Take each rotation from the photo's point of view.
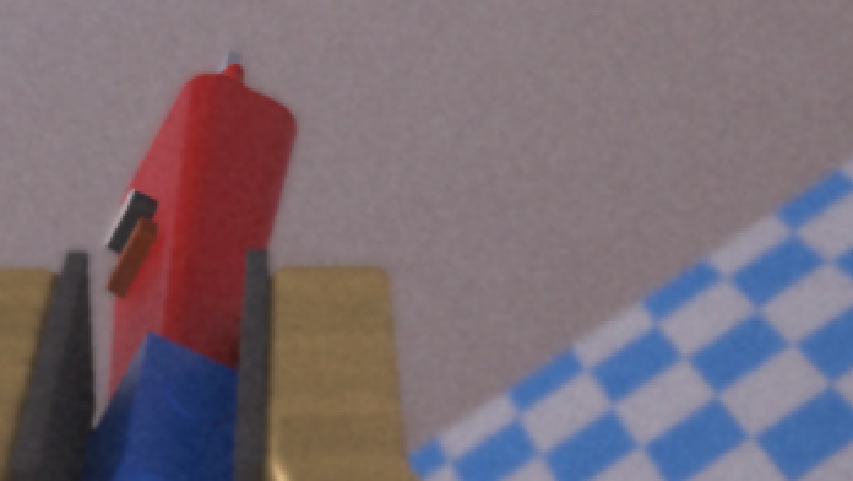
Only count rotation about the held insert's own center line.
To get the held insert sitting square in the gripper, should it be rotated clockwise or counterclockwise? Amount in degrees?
Counterclockwise, 28.0°
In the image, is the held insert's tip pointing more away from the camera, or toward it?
Away
